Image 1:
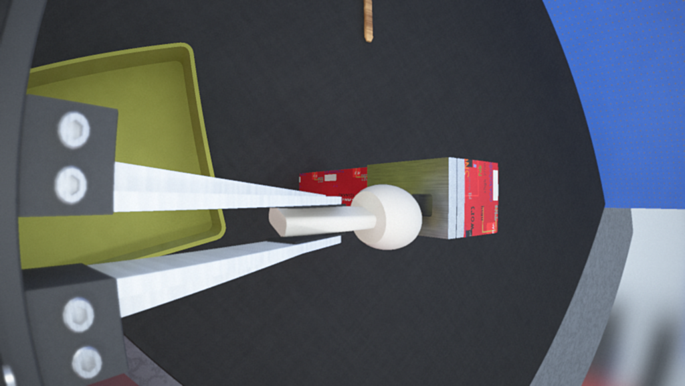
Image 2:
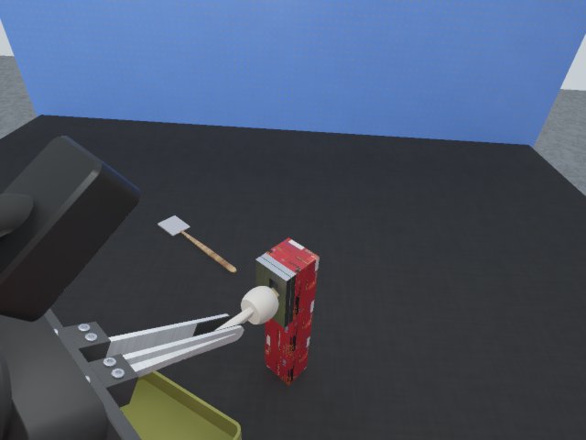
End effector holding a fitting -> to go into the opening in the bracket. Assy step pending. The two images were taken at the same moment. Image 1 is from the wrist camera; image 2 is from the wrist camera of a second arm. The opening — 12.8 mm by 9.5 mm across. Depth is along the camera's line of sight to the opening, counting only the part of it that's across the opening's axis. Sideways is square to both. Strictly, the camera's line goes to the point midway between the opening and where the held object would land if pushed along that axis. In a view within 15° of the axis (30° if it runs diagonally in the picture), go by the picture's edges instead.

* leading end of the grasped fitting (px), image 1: (411, 215)
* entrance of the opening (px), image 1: (421, 205)
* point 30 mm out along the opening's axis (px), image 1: (365, 206)
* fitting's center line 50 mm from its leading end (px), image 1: (307, 219)
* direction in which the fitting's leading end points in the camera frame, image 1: [0.83, 0.01, 0.56]
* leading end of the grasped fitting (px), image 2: (274, 294)
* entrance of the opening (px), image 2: (273, 286)
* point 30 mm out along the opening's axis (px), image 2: (243, 308)
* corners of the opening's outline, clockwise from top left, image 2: (269, 277), (277, 283), (277, 295), (268, 289)
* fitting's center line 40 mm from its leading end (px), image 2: (233, 324)
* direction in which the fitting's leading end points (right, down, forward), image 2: [0.68, -0.40, 0.62]
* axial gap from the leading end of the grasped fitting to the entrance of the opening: 3.7 mm
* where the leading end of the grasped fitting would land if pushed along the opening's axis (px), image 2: (277, 291)
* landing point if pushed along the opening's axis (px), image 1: (417, 215)
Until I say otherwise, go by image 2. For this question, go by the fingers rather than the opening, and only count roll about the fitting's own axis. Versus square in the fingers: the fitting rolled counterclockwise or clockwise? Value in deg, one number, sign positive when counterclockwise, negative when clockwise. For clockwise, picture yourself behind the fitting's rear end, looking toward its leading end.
-22
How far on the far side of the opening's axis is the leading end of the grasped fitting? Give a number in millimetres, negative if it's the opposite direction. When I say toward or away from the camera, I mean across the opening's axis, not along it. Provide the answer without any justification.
-0.5
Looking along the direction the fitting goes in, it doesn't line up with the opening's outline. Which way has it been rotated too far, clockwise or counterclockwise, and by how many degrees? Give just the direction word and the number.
clockwise 22
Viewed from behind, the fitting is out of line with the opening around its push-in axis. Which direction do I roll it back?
Counterclockwise
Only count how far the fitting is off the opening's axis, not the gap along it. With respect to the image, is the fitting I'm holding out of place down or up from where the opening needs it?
down
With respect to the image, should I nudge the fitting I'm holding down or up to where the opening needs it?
up
